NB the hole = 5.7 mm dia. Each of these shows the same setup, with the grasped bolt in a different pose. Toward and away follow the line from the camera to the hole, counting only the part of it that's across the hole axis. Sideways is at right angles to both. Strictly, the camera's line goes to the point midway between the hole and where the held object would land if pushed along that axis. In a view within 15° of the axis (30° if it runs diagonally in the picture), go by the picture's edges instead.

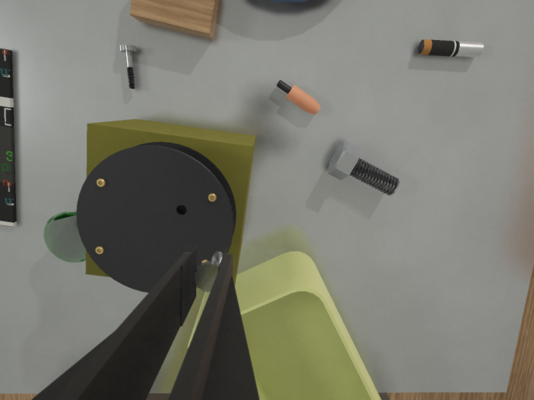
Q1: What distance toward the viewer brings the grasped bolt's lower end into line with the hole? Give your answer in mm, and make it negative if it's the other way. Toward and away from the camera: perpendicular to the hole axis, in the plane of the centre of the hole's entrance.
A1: 1
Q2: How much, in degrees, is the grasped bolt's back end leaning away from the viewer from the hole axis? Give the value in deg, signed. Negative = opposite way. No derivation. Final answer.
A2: -7.1
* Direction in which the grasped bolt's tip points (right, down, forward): [-0.01, -0.12, 0.99]

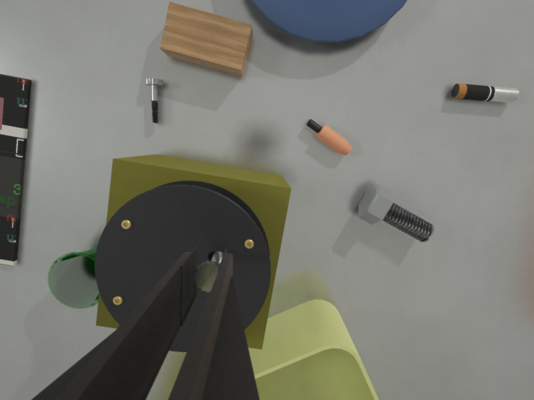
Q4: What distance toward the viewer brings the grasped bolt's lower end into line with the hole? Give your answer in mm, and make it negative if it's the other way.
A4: -3
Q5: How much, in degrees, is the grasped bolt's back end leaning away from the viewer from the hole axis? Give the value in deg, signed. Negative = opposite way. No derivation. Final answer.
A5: -1.9
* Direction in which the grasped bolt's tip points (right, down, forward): [-0.01, -0.12, 0.99]

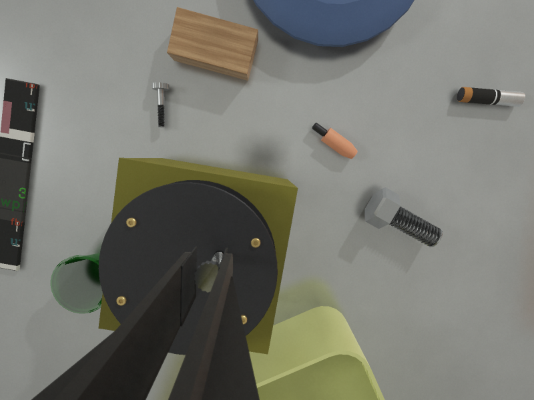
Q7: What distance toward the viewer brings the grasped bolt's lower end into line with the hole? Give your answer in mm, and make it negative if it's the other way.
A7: 0
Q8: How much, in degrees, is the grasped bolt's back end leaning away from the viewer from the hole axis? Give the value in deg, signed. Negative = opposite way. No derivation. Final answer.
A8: -0.1
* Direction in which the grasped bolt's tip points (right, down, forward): [-0.01, -0.11, 0.99]

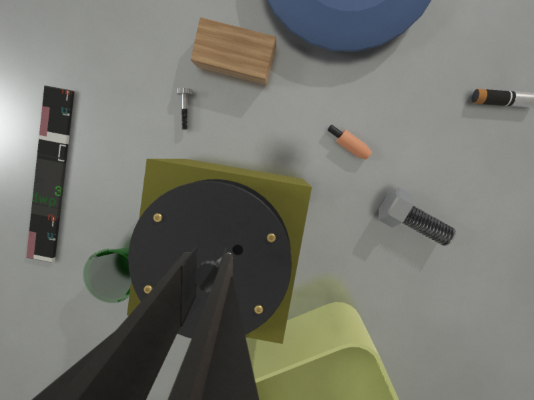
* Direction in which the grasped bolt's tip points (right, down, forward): [0.15, -0.11, 0.98]

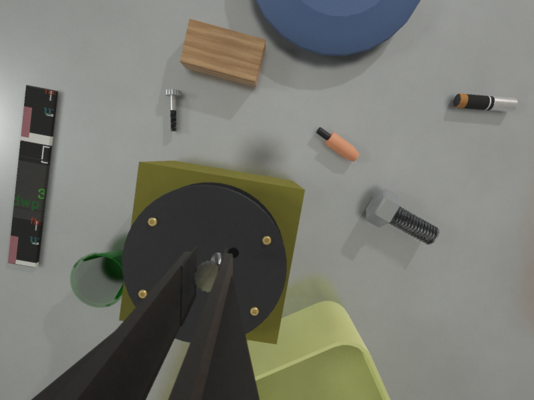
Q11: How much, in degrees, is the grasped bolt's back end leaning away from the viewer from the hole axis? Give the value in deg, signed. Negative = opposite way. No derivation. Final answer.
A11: -1.5
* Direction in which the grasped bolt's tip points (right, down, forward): [-0.03, -0.10, 0.99]

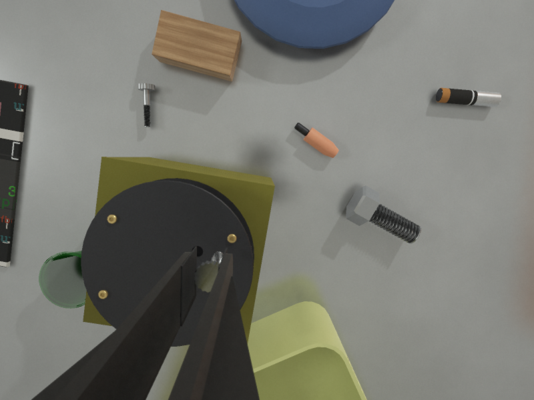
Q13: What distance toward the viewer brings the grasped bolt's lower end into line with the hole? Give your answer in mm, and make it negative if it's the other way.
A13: -6
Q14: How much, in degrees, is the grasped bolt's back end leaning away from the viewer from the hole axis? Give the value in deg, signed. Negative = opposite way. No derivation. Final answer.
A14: 0.0
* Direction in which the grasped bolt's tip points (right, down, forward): [-0.01, -0.12, 0.99]

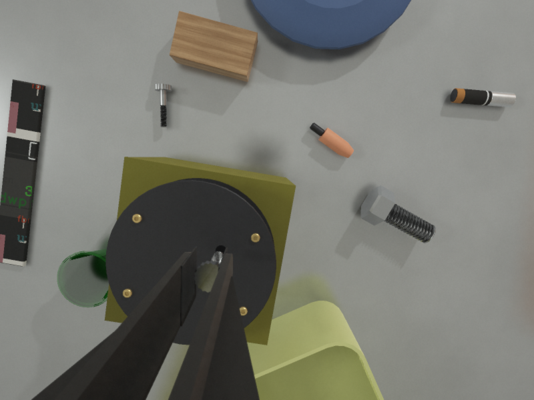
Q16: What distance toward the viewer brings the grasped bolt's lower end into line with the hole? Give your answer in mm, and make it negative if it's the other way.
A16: 0
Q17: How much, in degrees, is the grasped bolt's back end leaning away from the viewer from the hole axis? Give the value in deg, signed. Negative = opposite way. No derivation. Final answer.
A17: 0.0
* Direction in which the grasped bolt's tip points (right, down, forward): [-0.01, -0.12, 0.99]

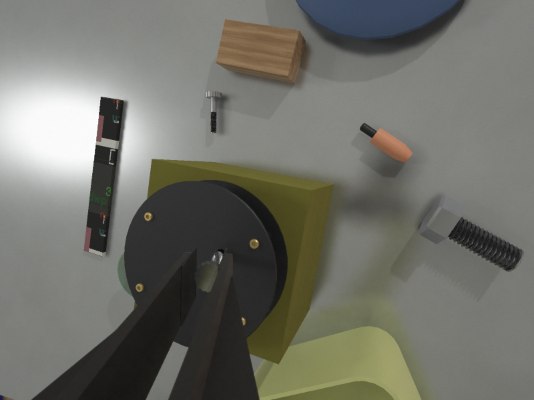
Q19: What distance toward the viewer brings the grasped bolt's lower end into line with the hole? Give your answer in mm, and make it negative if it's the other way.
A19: 0
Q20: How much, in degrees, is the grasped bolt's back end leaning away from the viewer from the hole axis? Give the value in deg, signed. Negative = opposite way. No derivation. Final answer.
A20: -16.5
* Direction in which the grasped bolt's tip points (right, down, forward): [-0.01, -0.12, 0.99]
